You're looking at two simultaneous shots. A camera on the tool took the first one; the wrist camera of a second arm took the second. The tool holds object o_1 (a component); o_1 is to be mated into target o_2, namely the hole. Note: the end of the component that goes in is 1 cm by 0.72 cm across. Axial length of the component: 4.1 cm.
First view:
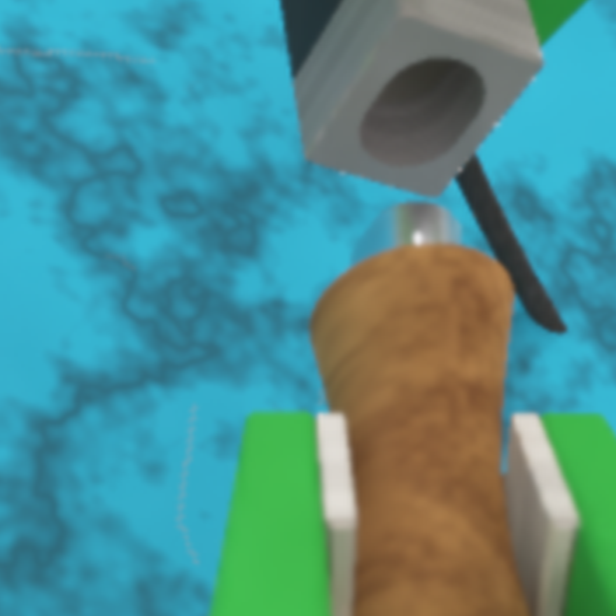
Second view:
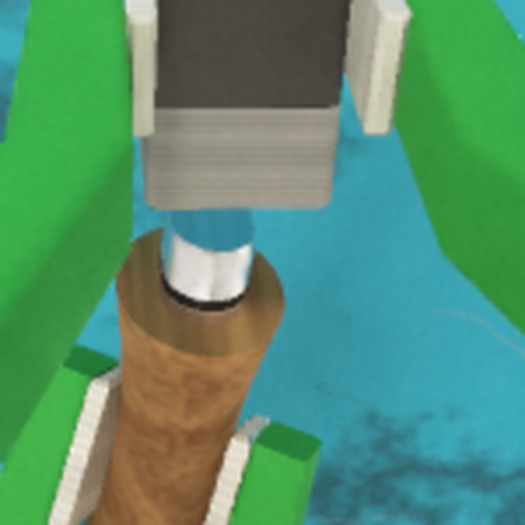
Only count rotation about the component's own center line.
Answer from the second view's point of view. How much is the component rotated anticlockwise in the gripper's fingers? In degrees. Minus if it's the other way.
26

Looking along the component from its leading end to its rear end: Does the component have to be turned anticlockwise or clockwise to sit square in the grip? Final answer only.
clockwise

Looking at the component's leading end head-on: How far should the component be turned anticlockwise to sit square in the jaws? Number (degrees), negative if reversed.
-26

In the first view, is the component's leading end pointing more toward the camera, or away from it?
away

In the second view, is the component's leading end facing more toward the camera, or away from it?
toward
